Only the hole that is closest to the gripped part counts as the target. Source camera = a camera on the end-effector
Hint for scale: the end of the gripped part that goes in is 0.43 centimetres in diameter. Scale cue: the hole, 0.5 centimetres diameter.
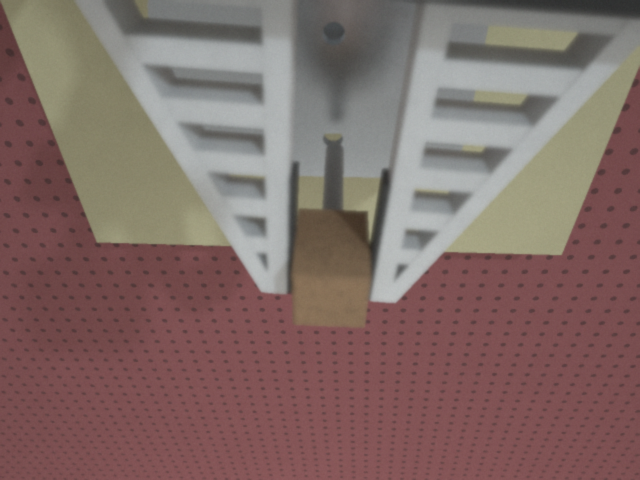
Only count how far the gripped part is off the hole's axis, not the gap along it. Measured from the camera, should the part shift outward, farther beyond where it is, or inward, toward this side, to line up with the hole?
Outward
